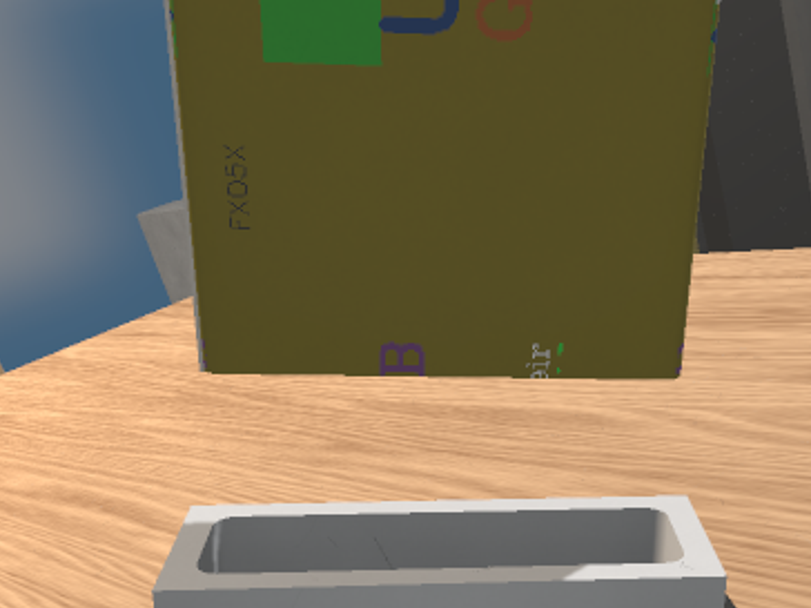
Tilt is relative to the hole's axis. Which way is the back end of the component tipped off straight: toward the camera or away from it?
The back end is tipped toward the camera.
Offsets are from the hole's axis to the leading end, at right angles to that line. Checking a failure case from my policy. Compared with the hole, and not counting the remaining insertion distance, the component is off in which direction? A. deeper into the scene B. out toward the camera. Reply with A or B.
A
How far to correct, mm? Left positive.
0.7 mm
